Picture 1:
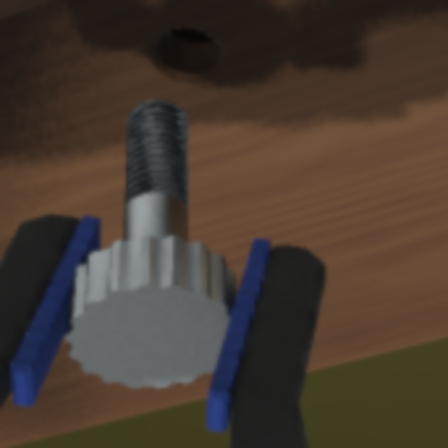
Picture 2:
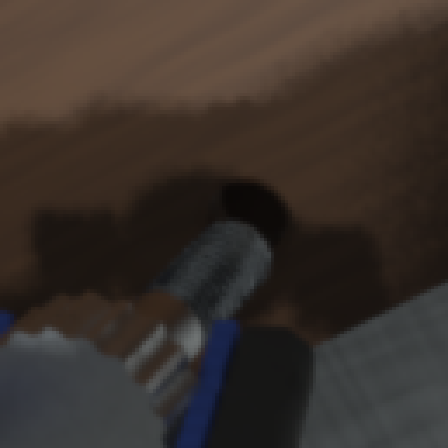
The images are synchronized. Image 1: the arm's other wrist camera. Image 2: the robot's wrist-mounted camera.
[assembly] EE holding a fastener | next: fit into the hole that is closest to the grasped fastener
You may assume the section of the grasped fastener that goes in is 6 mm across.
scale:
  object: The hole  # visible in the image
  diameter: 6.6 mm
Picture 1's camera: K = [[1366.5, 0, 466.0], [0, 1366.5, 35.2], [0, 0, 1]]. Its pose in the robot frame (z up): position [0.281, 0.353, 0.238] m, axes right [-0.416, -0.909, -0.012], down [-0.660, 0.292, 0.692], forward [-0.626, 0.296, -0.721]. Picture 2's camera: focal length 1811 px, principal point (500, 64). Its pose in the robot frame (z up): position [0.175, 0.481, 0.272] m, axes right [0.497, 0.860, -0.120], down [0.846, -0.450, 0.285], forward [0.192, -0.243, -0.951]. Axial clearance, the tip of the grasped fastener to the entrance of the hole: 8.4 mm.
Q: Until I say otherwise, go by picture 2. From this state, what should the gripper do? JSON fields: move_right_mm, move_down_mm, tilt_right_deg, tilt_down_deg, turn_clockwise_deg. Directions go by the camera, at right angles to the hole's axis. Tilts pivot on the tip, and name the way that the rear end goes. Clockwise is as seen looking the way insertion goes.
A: {"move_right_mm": -1.6, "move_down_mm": 0.8, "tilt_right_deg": 9, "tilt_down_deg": -3, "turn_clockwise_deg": 0}
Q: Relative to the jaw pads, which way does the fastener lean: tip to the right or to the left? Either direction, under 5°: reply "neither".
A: right
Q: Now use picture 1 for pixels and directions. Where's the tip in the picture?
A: (158, 119)
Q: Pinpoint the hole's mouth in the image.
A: (187, 56)
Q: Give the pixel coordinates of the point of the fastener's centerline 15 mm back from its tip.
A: (155, 234)
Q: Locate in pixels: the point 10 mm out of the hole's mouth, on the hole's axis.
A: (171, 127)
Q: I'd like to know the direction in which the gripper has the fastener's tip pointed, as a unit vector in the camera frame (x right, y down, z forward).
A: [-0.15, -0.65, 0.74]
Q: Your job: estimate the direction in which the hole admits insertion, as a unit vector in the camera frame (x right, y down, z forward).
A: [0.01, -0.69, 0.72]
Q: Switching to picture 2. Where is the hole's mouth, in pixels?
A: (244, 222)
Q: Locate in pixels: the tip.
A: (236, 253)
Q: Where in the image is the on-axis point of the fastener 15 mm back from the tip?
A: (148, 345)
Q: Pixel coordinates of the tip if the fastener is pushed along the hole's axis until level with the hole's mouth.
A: (263, 214)
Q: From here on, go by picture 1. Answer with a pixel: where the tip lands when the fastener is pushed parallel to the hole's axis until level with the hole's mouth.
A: (172, 60)
